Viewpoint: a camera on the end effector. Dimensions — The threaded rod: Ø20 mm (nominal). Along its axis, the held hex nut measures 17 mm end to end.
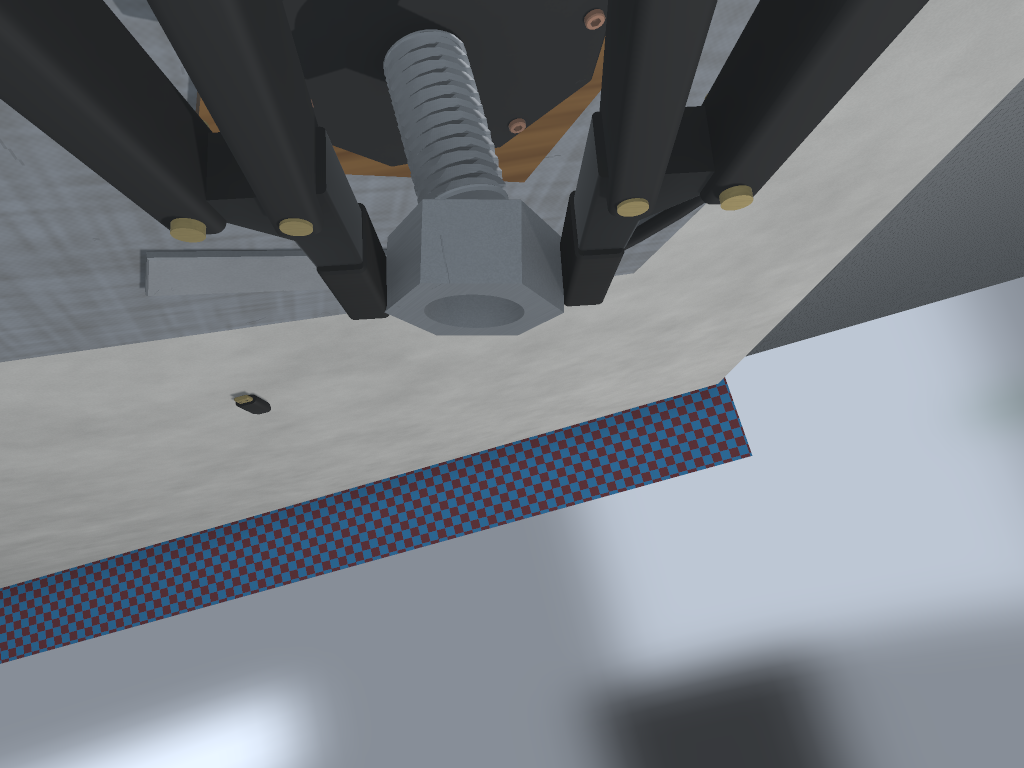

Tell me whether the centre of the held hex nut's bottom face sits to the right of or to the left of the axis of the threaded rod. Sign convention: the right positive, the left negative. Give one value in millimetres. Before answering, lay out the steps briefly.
Leading end at [475, 236], threaded rod at [466, 213]
Gap along the axis ≈ 6.6 mm
Pushed straight on, it lands at [467, 208]
Its miss has a component of 1.9 px to the right
Scale that way ≈ 4.65 px/mm
Offset = 1.9 / 4.65 = 0.4 mm
Answer: 0.4
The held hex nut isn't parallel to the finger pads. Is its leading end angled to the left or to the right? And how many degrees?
Right, 4 deg
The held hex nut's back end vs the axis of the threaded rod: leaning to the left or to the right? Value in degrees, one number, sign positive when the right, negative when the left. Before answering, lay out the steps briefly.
Leading end at [475, 236]
10 mm back along its center line: [474, 280]
If it were straight, that would be at [487, 279]
The difference has a component of 12.3 px to the left
At about 4.8 px/mm, that's 12.3 / 4.8 = 2.6 mm
Its back end leans asin(2.6 / 10) = 15° that way, so its leading end points to the right
Answer: -15
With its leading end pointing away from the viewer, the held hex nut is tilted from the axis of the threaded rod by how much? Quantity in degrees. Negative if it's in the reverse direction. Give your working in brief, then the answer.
Leading end at [475, 236]
10 mm back along its center line: [474, 280]
If it were straight, that would be at [487, 279]
The difference has a component of 0.4 px toward the viewer
At about 1.79 px/mm, that's 0.4 / 1.79 = 0.2 mm
Its back end leans asin(0.2 / 10) = 1° that way, so its leading end points away from the viewer
Answer: 1
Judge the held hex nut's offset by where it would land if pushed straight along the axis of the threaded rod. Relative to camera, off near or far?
Near
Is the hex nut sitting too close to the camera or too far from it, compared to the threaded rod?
Too close
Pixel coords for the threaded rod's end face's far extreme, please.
[471, 231]
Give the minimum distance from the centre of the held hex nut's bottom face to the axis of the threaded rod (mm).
2.0 mm
